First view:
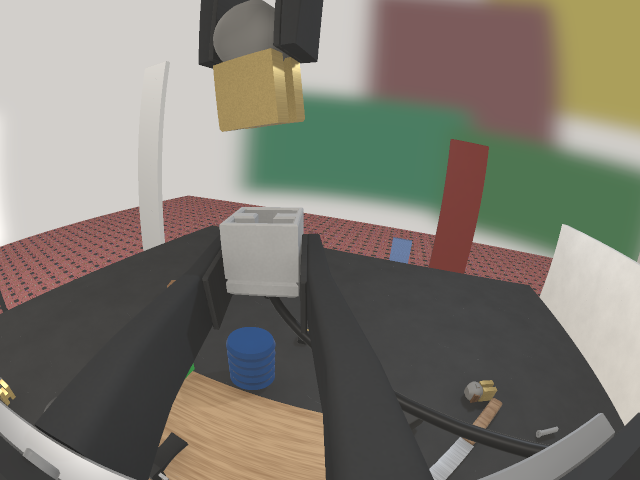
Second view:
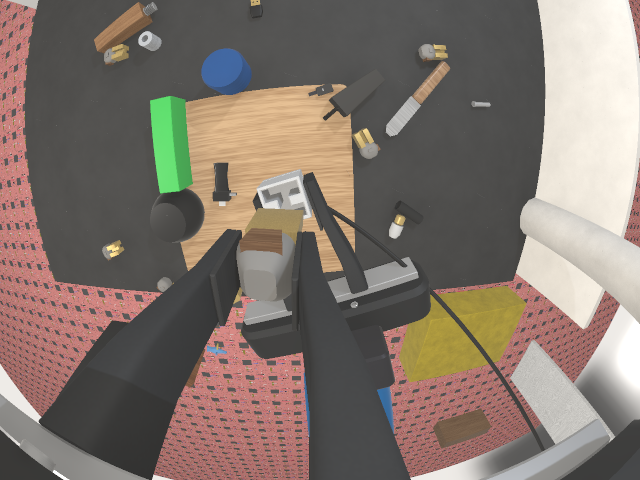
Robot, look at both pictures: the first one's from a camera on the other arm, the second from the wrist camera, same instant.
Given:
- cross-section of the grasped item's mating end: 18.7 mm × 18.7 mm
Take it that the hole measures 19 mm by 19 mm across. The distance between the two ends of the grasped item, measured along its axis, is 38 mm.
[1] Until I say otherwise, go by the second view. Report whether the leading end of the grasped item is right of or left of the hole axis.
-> Right

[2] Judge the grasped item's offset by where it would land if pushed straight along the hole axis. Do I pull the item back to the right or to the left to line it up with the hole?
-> left
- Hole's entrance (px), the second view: (284, 203)

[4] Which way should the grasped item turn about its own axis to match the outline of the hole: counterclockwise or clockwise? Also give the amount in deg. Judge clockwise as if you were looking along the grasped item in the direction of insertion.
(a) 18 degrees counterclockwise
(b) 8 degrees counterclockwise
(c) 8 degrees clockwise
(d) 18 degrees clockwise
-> a

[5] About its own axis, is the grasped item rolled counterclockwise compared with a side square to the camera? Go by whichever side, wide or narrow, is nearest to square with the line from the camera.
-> Yes
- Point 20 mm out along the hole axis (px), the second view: (279, 216)
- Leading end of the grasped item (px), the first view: (264, 125)
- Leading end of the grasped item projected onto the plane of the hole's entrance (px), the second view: (287, 208)

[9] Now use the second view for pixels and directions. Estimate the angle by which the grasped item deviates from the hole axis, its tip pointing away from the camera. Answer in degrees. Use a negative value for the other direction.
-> -7
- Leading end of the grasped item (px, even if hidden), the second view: (281, 228)
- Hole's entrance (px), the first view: (265, 214)
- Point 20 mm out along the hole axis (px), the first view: (264, 151)
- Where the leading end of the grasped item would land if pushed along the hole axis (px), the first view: (265, 216)
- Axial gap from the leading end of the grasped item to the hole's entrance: 0.0278 m

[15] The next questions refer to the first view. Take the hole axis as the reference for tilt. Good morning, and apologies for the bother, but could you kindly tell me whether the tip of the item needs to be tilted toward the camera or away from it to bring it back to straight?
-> Toward

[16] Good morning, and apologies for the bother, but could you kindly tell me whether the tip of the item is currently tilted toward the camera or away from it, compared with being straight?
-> Away

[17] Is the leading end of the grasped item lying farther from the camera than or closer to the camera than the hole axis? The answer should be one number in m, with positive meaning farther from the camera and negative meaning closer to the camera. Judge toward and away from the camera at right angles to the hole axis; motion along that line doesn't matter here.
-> -0.0032
